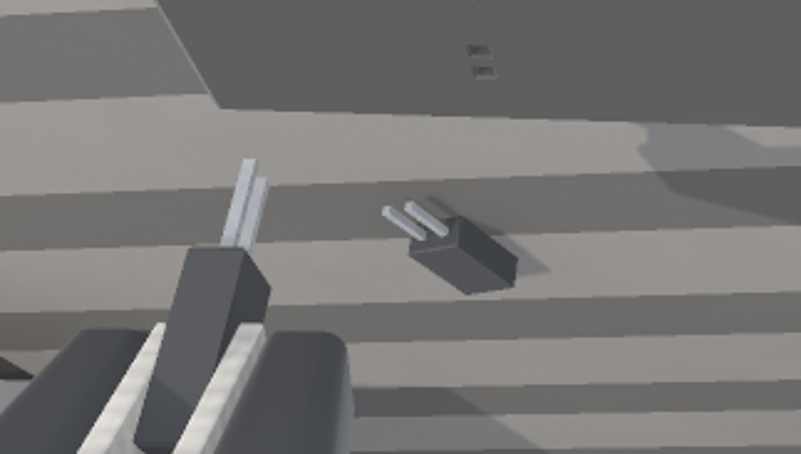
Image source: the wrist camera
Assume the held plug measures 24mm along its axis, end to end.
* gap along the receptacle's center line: 10.8 mm
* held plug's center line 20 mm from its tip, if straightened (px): [189, 404]
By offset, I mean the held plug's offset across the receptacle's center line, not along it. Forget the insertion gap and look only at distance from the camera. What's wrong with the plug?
Too far from the camera.
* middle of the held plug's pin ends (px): [256, 171]
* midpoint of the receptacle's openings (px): [482, 62]
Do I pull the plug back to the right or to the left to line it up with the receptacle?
right
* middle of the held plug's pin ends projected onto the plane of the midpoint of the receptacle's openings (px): [286, 66]
